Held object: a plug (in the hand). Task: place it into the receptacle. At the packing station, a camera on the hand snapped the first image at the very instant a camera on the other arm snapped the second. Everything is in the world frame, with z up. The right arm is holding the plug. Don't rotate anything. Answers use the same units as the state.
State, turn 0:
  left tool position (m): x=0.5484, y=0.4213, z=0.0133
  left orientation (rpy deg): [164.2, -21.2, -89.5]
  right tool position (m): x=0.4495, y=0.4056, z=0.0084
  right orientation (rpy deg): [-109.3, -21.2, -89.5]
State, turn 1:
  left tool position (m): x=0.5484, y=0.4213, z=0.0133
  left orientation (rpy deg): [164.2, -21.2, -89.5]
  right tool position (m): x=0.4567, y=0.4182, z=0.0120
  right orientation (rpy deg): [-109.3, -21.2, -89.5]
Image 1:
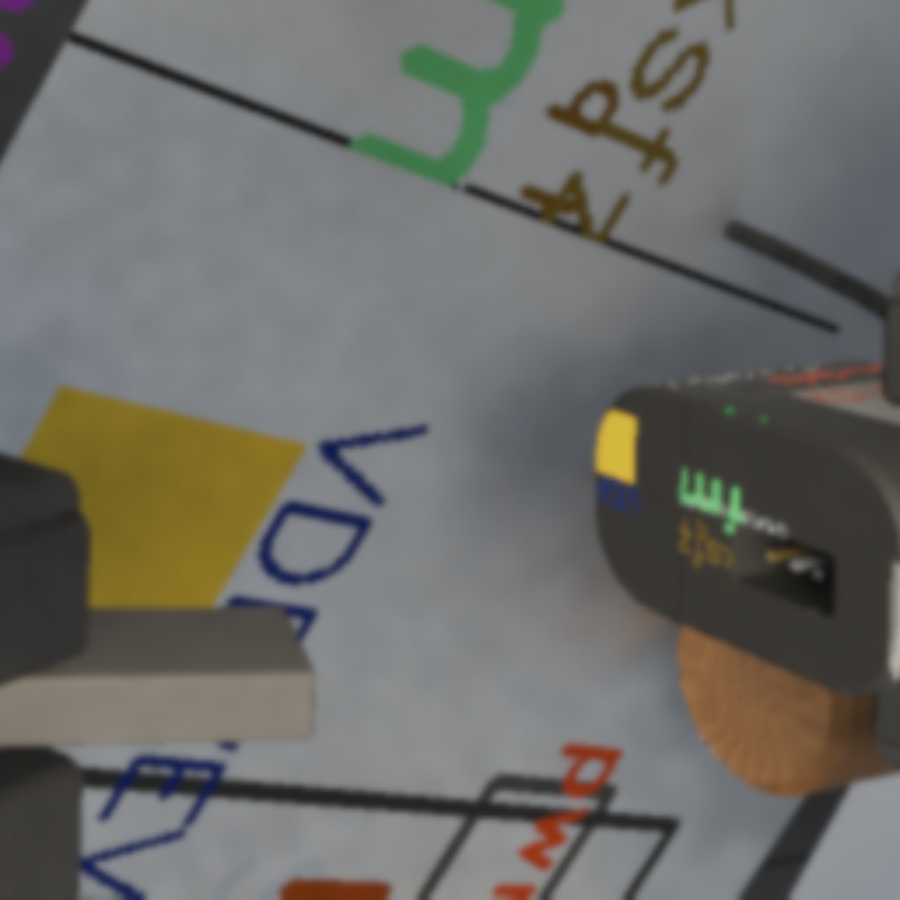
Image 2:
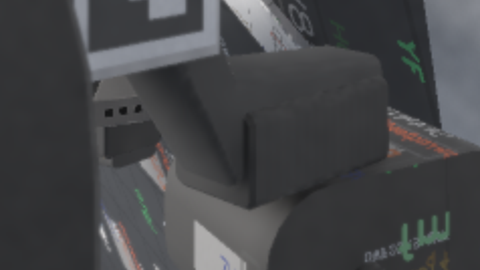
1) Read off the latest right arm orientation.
[-109.3, -21.2, -89.5]

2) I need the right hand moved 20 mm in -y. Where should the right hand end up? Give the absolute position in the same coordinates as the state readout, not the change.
x=0.4567, y=0.3982, z=0.0120

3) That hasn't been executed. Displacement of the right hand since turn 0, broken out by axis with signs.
x=0.0072, y=0.0126, z=0.0036
